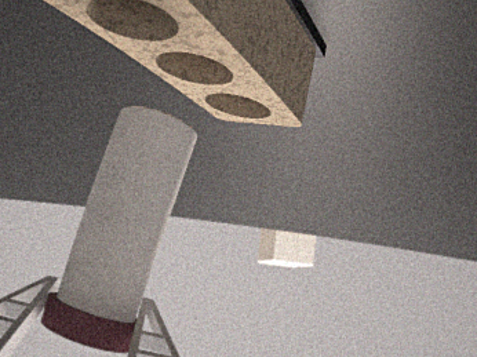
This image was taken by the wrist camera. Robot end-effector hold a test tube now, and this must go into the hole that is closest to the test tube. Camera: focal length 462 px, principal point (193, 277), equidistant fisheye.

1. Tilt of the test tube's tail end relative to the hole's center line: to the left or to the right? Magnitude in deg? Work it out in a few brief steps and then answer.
Leading end at (159, 121)
50 mm back along its center line: (110, 261)
If it were straight, that would be at (125, 265)
The difference has a component of 14.8 px to the left
At about 2.99 px/mm, that's 14.8 / 2.99 = 4.9 mm
Its tail end leans asin(4.9 / 50) = 6° that way, so its leading end points to the right
Answer: 6 deg left
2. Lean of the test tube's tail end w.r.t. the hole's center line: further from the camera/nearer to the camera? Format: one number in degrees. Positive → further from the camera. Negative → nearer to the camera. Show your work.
If it were straight, the test tube would be seen about 76° from end-on
It's seen about 74° from end-on
Its tail end leans 76 - 74 = 2° nearer to the camera, so its leading end points further from the camera
Answer: -2
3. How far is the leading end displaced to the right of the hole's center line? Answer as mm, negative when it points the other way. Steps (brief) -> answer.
Leading end at (159, 121), hole at (194, 69)
Gap along the axis ≈ 25.0 mm
Pushed straight in, it lands at (177, 56)
Its miss has a component of 19.7 px to the left
Scale that way ≈ 2.79 px/mm
Offset = 19.7 / 2.79 = 7.1 mm
Answer: -7.1
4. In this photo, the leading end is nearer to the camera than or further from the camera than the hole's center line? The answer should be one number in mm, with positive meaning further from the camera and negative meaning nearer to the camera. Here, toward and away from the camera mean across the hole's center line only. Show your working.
Leading end at (159, 121), hole at (194, 69)
Gap along the axis ≈ 25.0 mm
Pushed straight in, it lands at (177, 56)
Its miss has a component of 8.2 px nearer to the camera
Scale that way ≈ 1.01 px/mm
Offset = 8.2 / 1.01 = 8.1 mm
Answer: -8.1
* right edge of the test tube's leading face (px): (194, 133)
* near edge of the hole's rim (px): (198, 54)
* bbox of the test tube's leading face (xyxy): [125, 106, 194, 136]
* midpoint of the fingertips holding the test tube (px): (99, 293)
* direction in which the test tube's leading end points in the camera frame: [0.32, -0.95, -0.02]
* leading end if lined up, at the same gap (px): (178, 131)
